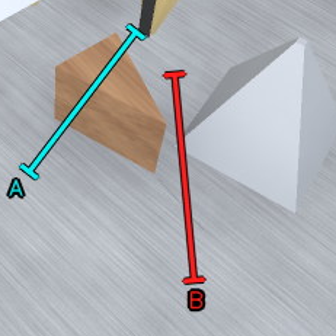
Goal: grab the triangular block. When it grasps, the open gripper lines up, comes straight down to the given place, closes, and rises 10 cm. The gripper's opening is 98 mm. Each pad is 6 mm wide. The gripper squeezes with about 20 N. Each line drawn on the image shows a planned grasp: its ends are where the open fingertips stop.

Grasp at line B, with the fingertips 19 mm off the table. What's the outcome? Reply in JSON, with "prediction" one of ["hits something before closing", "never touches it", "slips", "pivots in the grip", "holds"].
{"prediction": "never touches it"}
